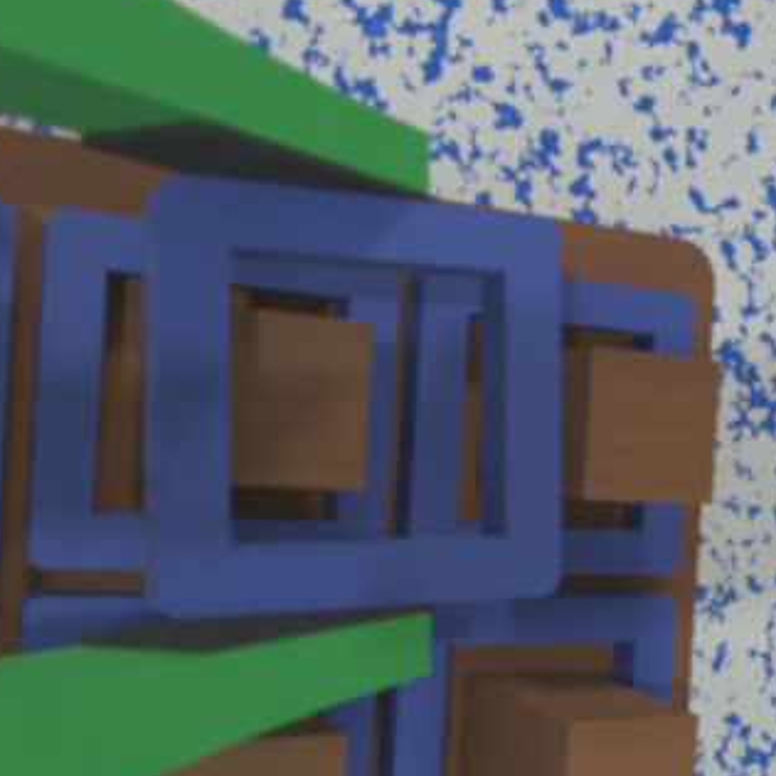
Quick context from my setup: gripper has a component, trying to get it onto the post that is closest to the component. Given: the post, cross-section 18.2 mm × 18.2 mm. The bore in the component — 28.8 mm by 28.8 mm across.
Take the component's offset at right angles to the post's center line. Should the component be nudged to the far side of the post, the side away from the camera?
No

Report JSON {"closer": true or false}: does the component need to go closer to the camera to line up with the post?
{"closer": true}

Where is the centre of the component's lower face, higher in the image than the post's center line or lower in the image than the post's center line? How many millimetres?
0.6 mm lower

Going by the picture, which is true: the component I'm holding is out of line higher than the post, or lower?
lower

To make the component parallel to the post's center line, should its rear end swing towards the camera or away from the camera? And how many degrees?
1.8° towards

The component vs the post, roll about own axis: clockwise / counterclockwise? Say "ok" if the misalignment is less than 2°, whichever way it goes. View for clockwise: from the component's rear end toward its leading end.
Counterclockwise

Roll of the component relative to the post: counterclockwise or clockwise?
Counterclockwise
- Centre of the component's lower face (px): [353, 403]
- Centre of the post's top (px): [282, 399]
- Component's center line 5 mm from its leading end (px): [369, 402]
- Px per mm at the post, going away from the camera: 9.7
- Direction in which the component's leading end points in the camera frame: [-0.55, 0.00, 0.84]
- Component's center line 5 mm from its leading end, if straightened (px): [368, 403]
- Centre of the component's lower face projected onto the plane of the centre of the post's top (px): [346, 404]
